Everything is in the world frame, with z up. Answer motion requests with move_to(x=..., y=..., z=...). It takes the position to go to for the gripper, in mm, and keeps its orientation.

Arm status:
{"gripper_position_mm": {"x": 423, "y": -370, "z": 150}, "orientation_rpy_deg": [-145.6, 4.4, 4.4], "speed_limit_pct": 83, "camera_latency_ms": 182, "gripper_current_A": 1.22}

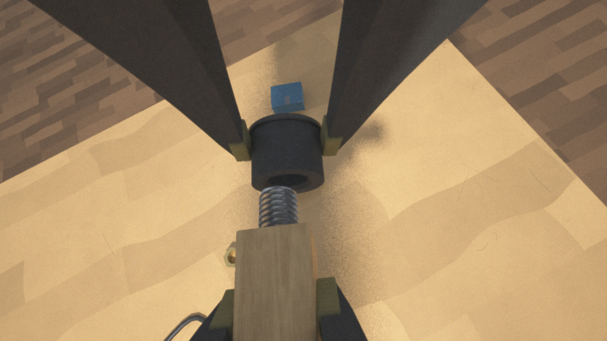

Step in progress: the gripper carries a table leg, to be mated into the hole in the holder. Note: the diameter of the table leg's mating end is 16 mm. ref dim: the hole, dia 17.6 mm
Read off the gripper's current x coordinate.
423

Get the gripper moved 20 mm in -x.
move_to(x=403, y=-370, z=150)
